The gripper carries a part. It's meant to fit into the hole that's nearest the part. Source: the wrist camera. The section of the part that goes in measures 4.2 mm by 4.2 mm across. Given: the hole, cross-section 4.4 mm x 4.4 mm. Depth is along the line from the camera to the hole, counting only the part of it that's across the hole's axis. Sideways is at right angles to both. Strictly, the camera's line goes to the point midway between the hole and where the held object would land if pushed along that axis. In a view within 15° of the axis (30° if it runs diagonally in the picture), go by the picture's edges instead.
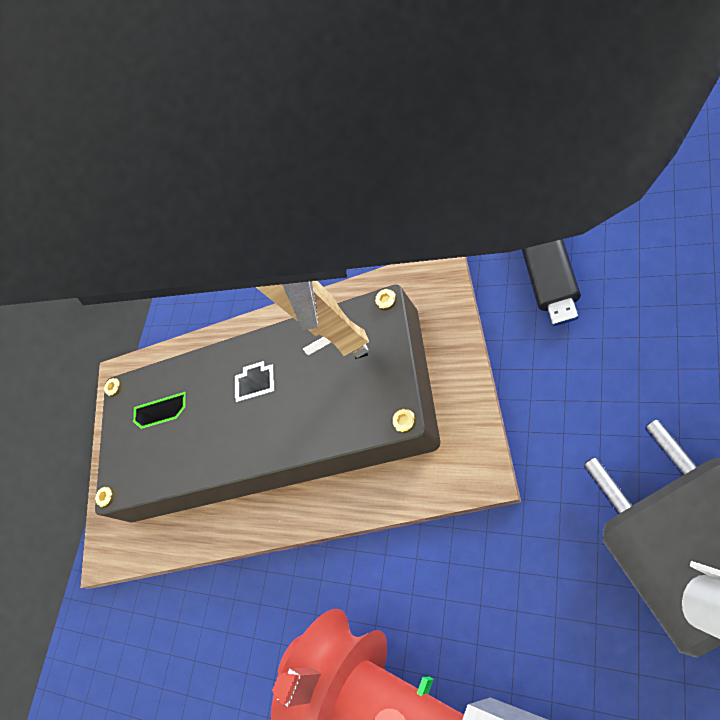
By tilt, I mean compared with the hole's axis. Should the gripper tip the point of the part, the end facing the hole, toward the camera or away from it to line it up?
Toward the camera
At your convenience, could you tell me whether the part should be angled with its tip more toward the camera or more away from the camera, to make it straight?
Toward
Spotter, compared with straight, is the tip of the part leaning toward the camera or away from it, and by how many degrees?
Away from the camera, 2°
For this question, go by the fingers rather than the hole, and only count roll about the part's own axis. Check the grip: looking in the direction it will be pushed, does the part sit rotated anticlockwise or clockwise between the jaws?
It sits rotated anticlockwise between the jaws.
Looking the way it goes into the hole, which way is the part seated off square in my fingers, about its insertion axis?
Counterclockwise
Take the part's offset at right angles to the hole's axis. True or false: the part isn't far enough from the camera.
True
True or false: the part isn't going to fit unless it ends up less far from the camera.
False
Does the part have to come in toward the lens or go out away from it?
out
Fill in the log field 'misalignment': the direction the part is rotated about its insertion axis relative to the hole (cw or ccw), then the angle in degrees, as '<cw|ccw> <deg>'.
ccw 14
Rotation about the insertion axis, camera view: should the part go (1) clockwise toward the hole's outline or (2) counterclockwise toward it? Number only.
1
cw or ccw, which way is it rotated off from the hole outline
ccw
